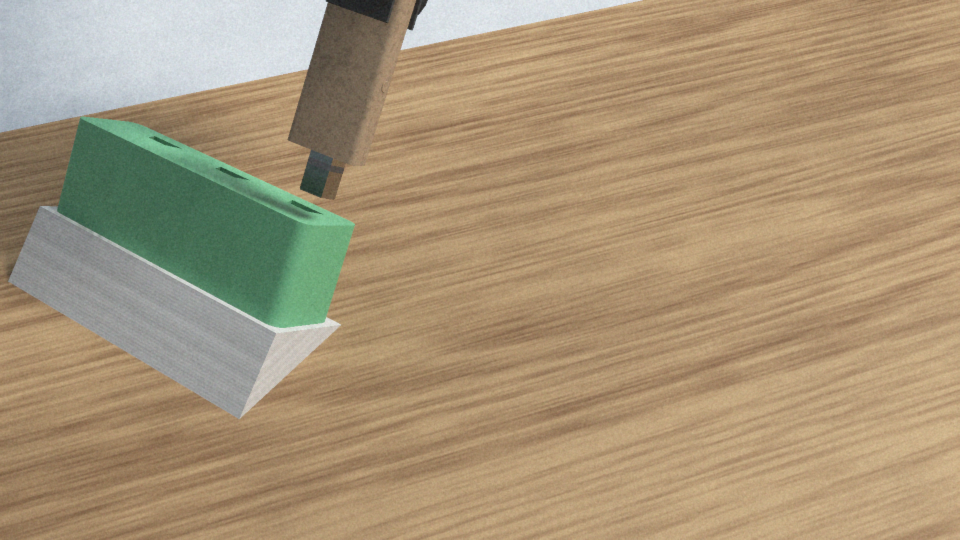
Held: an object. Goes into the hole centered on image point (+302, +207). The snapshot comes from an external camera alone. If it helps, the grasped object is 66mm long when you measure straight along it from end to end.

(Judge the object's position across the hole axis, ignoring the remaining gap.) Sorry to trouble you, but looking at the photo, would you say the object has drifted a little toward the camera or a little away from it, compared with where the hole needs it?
toward
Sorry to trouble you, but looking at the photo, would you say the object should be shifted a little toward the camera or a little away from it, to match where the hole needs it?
away
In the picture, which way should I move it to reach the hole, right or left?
left
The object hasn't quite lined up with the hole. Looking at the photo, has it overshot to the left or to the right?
It has overshot to the right.
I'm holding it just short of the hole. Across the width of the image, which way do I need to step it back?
To the left.
